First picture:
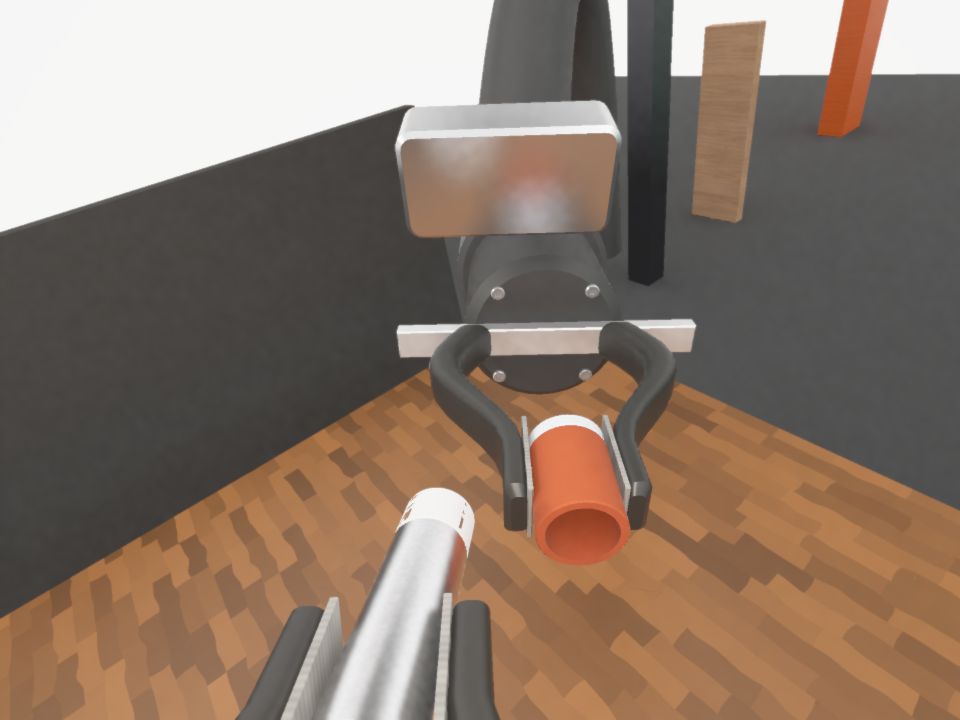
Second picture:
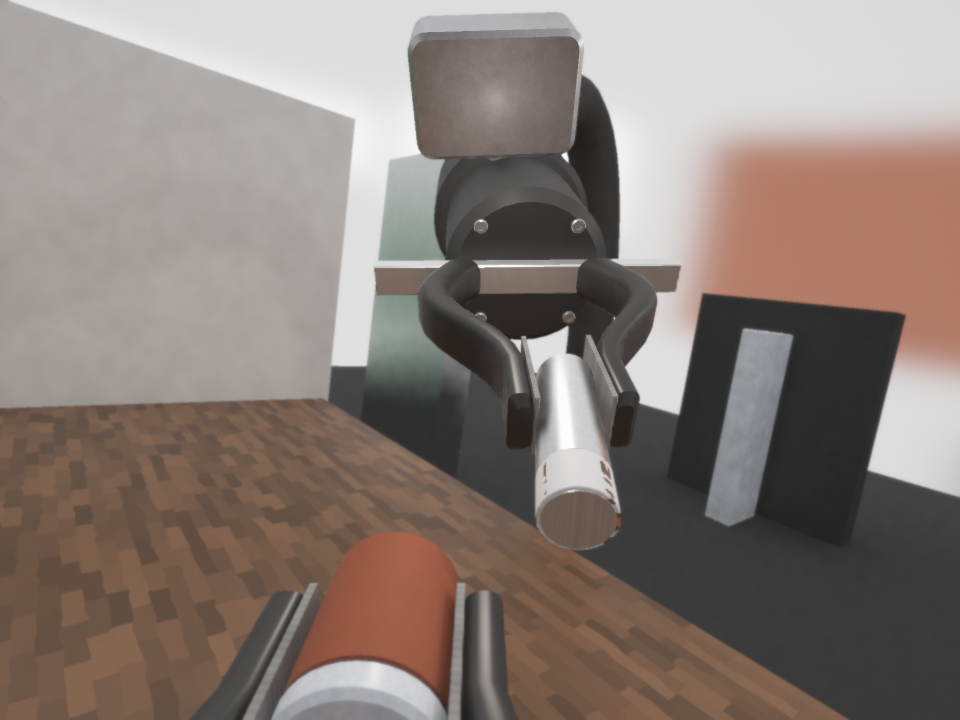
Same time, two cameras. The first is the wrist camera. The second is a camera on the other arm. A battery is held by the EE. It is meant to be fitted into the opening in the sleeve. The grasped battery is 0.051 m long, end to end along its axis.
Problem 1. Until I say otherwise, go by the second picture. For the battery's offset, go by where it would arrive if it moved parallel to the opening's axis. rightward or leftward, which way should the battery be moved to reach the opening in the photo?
leftward

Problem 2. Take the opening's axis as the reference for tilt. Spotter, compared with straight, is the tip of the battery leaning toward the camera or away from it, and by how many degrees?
Away from the camera, 14°

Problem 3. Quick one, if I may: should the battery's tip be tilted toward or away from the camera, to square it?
Toward

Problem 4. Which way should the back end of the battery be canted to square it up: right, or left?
It should be canted left.

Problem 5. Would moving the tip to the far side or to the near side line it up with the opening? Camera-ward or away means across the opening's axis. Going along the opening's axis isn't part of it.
far side
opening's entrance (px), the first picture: [582, 535]
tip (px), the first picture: [440, 517]
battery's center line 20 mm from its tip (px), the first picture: [417, 586]
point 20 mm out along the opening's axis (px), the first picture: [599, 621]
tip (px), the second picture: [578, 520]
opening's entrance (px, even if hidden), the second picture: [397, 586]
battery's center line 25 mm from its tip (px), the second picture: [569, 435]
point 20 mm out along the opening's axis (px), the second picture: [412, 523]
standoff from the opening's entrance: 4 mm
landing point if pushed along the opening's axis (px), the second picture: [582, 532]
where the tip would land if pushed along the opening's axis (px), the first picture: [441, 504]

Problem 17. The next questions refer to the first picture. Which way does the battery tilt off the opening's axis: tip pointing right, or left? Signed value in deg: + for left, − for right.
-5

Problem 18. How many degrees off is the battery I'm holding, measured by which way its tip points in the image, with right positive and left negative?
5°

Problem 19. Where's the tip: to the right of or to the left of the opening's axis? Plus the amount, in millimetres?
30 mm left

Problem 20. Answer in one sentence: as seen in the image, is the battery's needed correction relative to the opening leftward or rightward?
Its needed correction is rightward.
